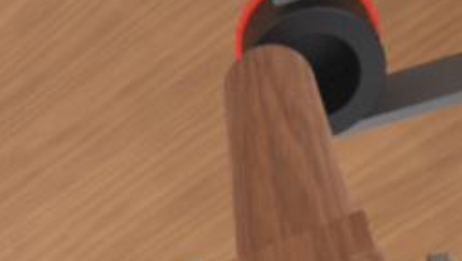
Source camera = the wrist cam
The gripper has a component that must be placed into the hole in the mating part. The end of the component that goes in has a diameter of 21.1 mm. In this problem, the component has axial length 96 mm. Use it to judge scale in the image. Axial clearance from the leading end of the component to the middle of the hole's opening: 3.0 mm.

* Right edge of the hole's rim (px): [360, 67]
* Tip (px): [268, 88]
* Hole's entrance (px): [313, 77]
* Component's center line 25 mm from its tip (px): [277, 134]
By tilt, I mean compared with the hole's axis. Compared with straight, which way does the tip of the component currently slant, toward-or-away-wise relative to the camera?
Away from the camera
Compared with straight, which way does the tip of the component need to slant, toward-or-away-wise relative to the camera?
Toward the camera
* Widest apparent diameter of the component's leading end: 92 px
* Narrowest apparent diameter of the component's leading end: 83 px
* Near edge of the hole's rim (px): [307, 34]
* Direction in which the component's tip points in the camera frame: [0.06, -0.56, 0.83]
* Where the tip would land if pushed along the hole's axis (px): [267, 83]
